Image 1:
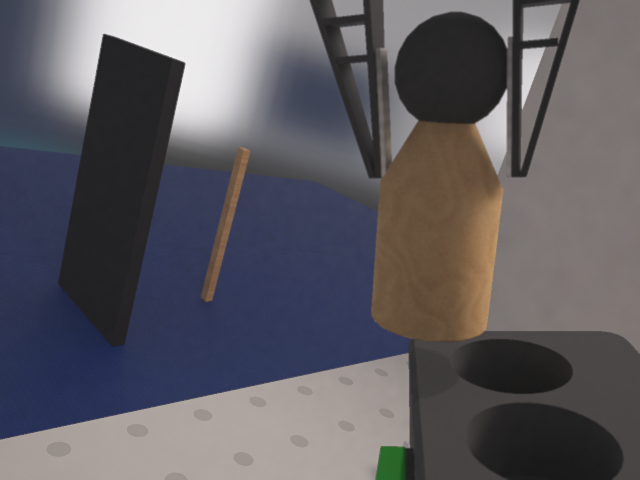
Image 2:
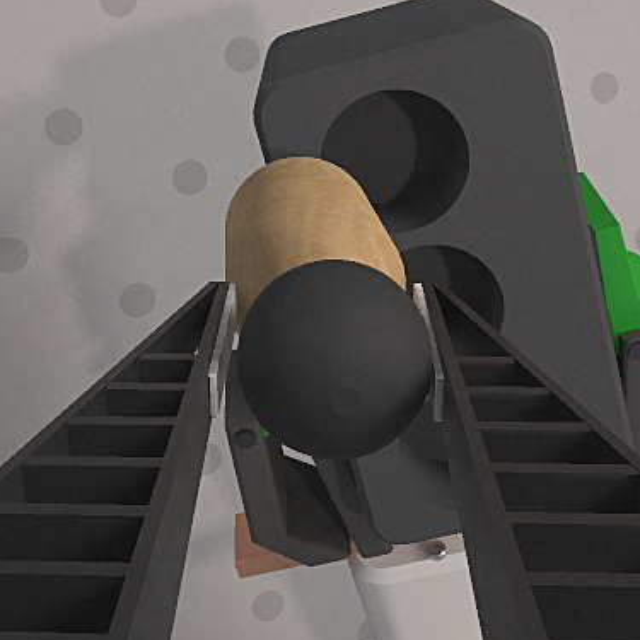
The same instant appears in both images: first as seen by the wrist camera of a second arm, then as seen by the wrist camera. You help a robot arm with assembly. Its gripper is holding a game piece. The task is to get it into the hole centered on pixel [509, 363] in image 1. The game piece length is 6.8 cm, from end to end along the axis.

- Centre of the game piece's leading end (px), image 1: (428, 319)
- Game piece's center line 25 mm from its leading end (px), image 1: (437, 216)
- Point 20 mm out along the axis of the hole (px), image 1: (512, 287)
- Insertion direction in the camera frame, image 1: [0.05, 0.96, 0.27]
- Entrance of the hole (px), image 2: (394, 162)
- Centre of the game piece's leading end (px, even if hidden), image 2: (299, 228)
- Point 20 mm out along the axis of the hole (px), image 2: (405, 193)
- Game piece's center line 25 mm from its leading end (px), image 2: (311, 274)
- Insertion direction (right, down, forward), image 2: [0.03, -0.25, 0.97]
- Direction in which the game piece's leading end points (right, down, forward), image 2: [-0.05, -0.20, 0.98]
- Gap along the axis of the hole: 13.5 mm
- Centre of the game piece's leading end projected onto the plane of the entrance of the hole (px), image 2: (299, 205)
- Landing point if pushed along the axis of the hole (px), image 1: (428, 370)
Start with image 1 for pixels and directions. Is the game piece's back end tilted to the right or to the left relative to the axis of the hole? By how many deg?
5° right
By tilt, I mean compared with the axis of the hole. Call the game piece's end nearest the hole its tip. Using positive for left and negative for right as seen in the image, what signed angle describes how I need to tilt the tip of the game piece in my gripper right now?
-5°
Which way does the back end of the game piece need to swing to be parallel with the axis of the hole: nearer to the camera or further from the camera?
Nearer
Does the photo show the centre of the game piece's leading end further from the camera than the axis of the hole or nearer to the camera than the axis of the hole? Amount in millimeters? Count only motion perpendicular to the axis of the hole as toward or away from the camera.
6.3 mm nearer
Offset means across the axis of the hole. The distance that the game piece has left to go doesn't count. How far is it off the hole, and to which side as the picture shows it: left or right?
19.3 mm to the left
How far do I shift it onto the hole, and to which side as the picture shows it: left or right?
19.3 mm to the right
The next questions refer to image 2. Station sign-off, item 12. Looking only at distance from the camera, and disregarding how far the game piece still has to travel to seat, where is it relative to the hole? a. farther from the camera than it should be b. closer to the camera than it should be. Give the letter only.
a
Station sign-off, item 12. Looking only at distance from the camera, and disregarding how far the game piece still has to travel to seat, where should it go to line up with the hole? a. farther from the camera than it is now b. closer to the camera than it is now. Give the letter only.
b
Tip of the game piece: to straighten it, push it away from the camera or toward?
Toward
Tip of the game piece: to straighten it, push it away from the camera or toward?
Toward
